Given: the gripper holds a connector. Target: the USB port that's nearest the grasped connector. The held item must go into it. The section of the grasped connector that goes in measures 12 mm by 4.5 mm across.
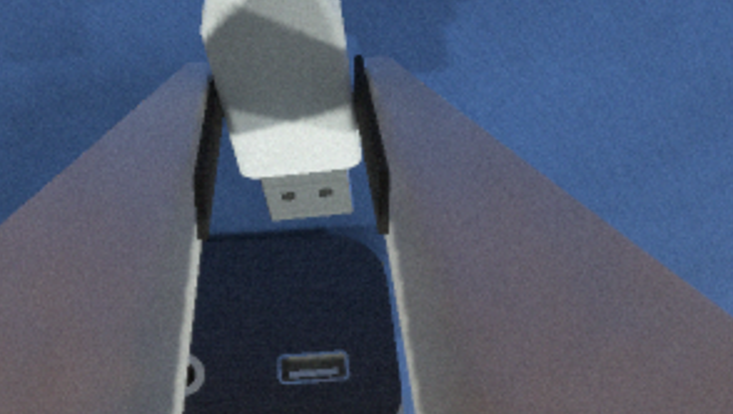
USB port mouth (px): (313, 367)
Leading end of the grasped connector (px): (311, 205)
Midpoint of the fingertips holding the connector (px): (288, 83)
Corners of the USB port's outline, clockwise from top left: (280, 357), (344, 353), (346, 377), (281, 381)
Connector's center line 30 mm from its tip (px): (280, 62)
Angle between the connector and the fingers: 67 degrees
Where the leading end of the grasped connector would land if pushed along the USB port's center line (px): (311, 353)
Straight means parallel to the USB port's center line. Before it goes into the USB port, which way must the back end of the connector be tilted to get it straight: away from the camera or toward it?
The back end must be tilted 7° toward the camera.
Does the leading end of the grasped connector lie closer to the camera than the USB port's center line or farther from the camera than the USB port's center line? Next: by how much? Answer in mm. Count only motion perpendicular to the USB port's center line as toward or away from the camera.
Farther, 3.2 mm
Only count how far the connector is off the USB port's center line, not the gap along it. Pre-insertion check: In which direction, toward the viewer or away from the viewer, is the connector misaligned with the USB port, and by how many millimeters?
Away from the viewer, 3.2 mm
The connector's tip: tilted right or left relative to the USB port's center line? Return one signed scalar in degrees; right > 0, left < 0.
+7
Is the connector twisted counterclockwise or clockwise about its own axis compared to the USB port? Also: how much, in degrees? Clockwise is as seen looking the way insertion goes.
Clockwise, 2 degrees
